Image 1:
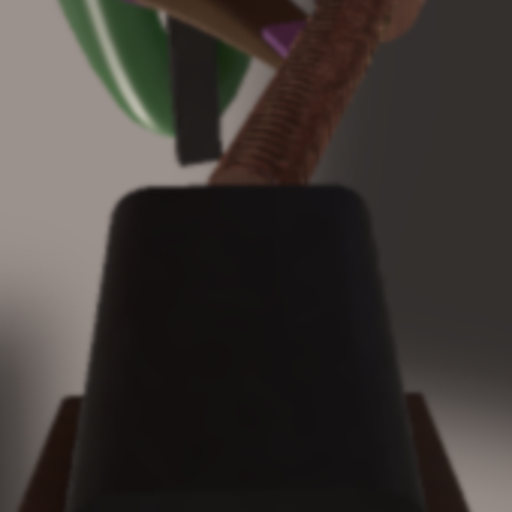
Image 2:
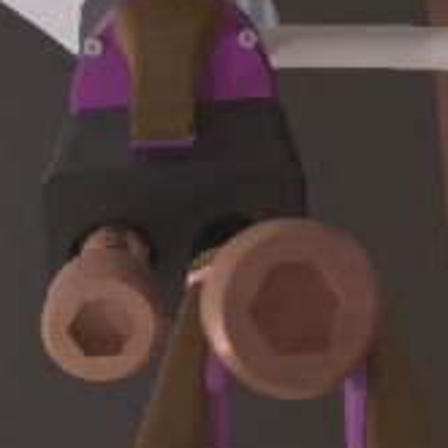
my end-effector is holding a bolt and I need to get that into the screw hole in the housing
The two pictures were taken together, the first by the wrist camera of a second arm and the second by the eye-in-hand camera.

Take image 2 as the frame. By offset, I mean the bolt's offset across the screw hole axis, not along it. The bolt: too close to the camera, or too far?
Too close
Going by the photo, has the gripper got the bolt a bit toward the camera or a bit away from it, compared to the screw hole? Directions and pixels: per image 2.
A bit toward the camera, 3.2 mm.
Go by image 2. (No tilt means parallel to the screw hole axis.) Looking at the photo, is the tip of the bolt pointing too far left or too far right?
It's pointing too far left.
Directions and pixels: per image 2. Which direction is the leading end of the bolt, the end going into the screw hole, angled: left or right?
left
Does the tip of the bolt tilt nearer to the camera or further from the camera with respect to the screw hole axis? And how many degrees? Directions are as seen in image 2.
further, 20.0°
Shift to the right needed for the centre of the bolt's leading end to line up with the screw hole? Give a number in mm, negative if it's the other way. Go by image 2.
2.8
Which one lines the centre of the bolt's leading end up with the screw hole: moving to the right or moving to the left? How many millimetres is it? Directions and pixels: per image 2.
right, 2.8 mm
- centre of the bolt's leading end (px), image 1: (245,204)
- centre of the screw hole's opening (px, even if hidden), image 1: (220,279)
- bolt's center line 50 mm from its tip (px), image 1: (349,22)
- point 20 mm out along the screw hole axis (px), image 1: (221,189)
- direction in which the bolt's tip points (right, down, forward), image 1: [-0.31, 0.51, -0.80]
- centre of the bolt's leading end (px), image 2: (221,283)
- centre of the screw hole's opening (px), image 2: (235,253)
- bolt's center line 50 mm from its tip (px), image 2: (270,299)
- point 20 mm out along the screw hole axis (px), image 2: (240,298)
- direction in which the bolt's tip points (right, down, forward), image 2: [-0.20, 0.19, 0.96]
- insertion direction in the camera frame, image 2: [-0.11, -0.16, 0.98]
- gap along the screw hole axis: 20.8 mm
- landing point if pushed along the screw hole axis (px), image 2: (218,237)
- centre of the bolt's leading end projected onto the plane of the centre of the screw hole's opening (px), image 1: (247,299)
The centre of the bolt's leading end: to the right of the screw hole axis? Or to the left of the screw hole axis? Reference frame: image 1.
right
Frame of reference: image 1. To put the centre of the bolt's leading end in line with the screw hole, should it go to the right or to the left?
left
